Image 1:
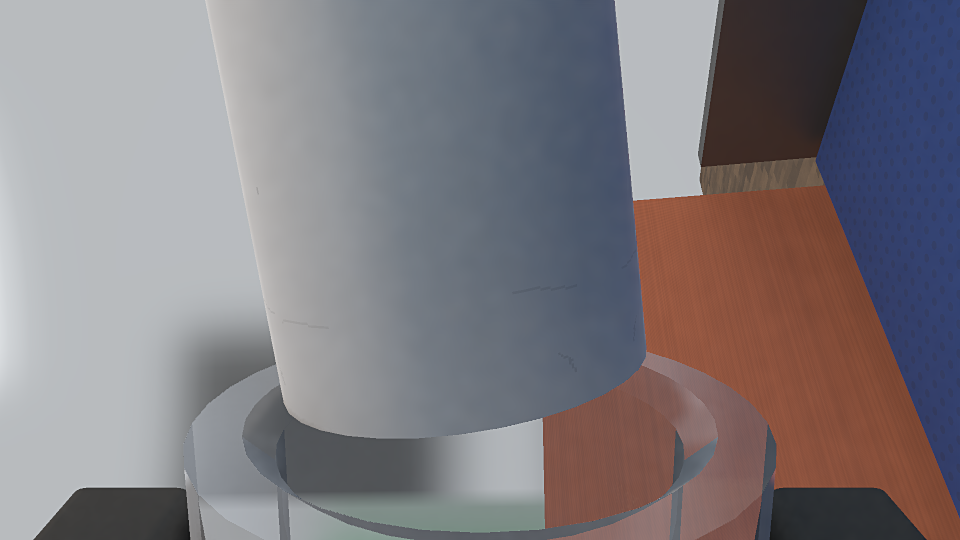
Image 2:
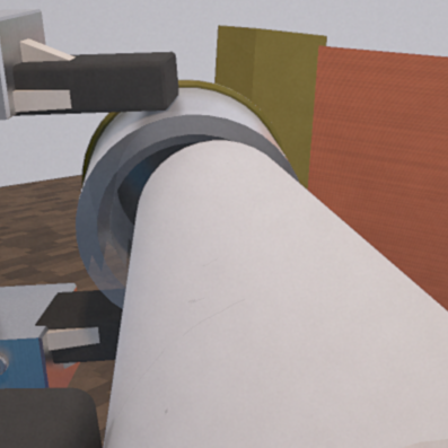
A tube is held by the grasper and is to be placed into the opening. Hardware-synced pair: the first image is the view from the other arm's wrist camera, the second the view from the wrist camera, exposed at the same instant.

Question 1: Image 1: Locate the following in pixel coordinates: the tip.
(465, 359)
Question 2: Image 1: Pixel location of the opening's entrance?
(480, 403)
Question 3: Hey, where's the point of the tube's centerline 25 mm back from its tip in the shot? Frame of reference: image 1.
(419, 37)
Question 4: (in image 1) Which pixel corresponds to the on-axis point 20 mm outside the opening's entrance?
(480, 129)
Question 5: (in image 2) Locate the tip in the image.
(219, 219)
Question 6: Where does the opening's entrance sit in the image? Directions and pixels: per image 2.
(195, 224)
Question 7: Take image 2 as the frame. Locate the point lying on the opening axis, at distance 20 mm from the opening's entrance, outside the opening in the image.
(202, 268)
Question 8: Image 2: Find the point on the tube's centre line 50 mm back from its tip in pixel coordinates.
(254, 309)
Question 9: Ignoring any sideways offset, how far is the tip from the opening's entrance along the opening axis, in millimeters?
2 mm
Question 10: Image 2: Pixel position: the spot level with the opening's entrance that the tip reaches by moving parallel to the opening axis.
(218, 215)
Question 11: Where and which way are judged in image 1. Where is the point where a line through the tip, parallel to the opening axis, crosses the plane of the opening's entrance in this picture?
(465, 383)
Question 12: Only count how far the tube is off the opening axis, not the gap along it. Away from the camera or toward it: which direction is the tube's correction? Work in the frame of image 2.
Away from the camera.
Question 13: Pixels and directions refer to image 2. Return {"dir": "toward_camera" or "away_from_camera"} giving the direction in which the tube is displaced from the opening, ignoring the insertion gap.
{"dir": "toward_camera"}
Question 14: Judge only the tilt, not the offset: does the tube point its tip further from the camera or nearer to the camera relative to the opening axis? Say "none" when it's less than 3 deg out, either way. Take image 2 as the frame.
Further
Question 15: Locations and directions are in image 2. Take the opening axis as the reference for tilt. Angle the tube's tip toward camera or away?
toward
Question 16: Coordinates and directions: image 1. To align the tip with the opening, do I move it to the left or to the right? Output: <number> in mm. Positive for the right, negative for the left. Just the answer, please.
1
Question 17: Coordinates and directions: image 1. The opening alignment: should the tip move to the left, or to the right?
Right
